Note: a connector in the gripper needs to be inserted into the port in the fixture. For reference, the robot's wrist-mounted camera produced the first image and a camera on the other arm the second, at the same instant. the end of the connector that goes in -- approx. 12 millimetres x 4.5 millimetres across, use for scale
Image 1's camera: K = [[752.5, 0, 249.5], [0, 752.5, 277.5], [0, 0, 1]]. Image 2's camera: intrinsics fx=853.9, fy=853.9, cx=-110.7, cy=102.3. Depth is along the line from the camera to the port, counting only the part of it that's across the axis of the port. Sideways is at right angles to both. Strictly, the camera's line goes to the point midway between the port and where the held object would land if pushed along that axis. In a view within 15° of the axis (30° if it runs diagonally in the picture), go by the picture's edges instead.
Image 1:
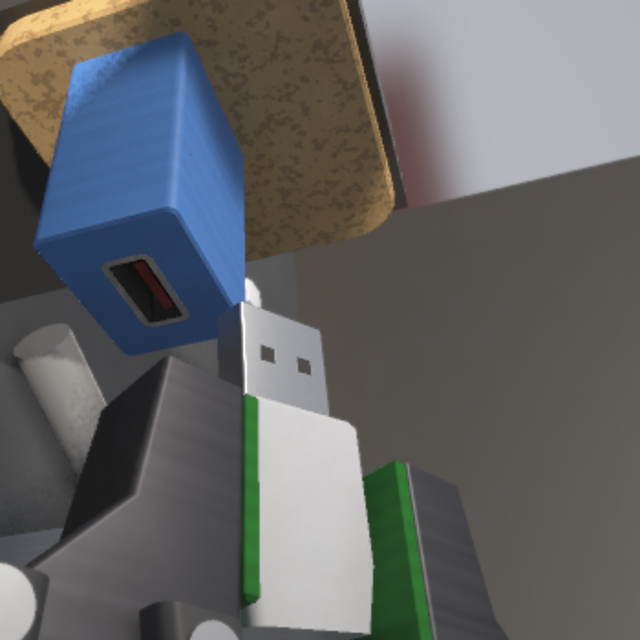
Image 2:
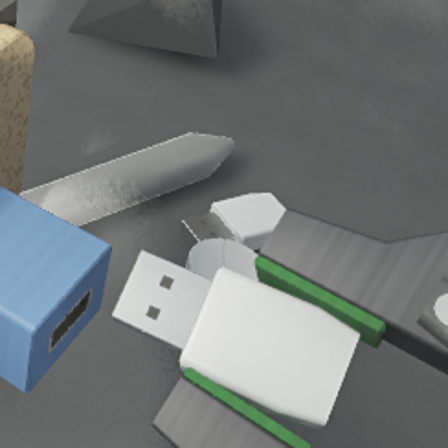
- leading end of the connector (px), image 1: (269, 323)
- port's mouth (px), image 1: (147, 292)
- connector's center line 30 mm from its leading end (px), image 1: (289, 604)
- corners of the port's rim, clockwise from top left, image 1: (107, 266), (144, 258), (183, 315), (149, 323)
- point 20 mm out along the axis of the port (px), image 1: (134, 435)
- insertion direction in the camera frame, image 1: [-0.02, -0.77, 0.63]
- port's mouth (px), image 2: (70, 319)
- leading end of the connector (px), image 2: (126, 284)
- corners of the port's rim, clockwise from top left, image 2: (90, 289), (87, 307), (50, 349), (52, 332)
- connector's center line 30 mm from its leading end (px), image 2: (320, 372)
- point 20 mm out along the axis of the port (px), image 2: (173, 381)
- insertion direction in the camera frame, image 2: [-0.75, -0.38, 0.54]
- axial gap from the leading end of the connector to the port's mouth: 9 mm
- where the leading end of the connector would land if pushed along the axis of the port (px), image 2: (79, 258)
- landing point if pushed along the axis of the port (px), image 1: (267, 264)

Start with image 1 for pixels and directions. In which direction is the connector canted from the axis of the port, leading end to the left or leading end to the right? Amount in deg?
left, 2.1°

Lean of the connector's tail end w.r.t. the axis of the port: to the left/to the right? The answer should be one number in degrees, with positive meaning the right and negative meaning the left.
2.1

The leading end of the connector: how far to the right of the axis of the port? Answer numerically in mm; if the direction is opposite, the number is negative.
15

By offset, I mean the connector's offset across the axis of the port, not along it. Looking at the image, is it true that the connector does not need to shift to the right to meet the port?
Yes

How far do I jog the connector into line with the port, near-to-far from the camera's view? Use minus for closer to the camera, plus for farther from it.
+6 mm

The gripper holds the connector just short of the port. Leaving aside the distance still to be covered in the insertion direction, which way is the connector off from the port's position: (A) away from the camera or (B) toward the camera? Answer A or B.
B

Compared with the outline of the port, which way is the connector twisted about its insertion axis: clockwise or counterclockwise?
It's twisted counterclockwise.

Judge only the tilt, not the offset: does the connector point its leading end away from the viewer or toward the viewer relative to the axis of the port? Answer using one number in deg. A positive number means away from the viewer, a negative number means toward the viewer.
-6.3
